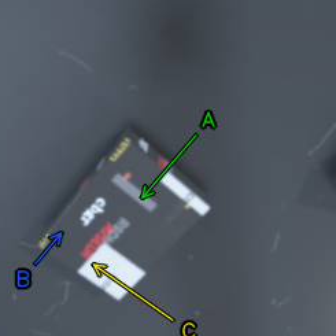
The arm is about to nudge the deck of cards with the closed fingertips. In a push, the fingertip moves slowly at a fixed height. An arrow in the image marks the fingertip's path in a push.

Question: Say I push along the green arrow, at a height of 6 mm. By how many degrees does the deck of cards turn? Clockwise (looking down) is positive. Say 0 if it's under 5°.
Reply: 0
